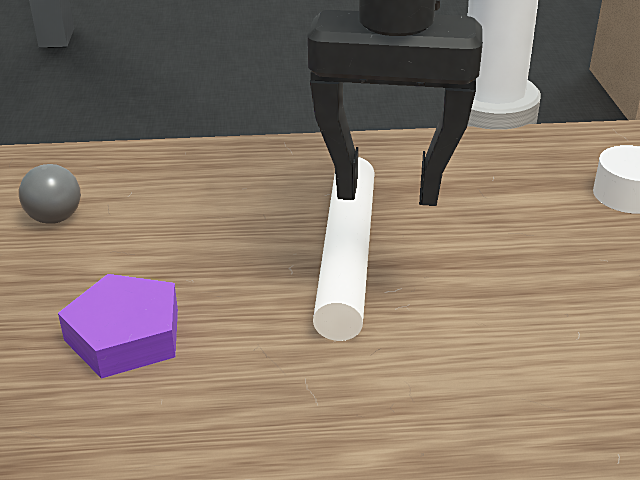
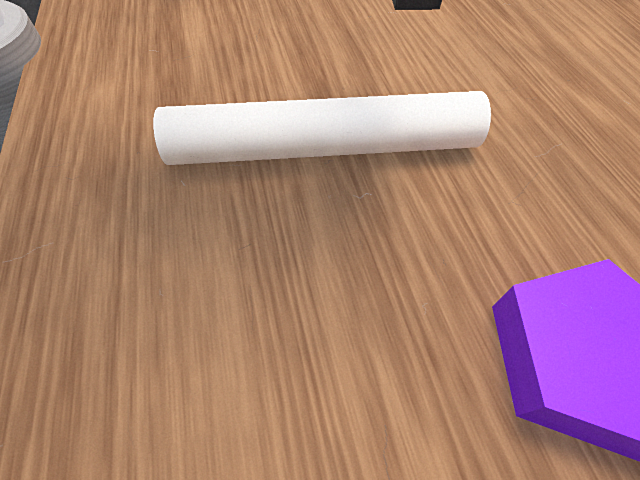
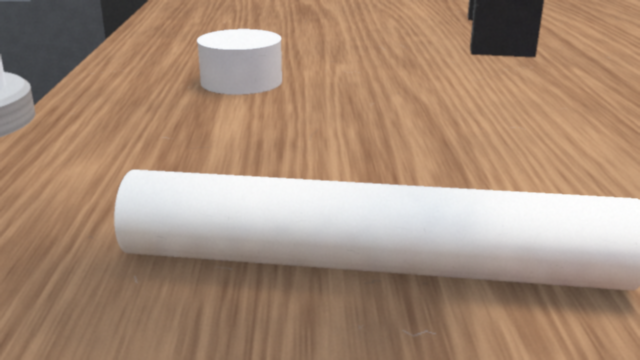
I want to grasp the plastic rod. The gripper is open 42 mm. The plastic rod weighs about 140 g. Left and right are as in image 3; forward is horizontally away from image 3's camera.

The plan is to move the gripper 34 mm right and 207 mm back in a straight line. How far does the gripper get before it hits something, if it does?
All the way
